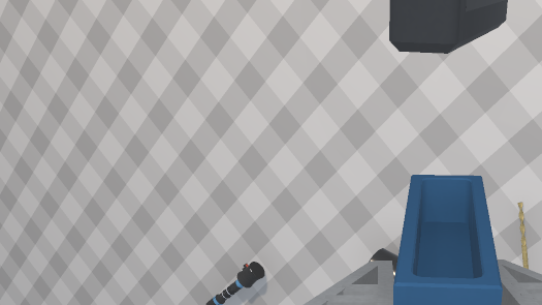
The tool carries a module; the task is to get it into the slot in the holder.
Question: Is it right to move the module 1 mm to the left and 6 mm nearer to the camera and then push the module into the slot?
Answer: Not yet. Twist the module 14° anticlockwise, as seen from its tail end. Then make that move, and slide it straight in.
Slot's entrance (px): (446, 218)
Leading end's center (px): (457, 37)
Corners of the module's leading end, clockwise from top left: (398, 51), (463, 26), (498, 27), (447, 53)
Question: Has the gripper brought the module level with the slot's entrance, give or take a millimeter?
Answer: No
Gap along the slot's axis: 30 mm
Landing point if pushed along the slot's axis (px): (450, 206)
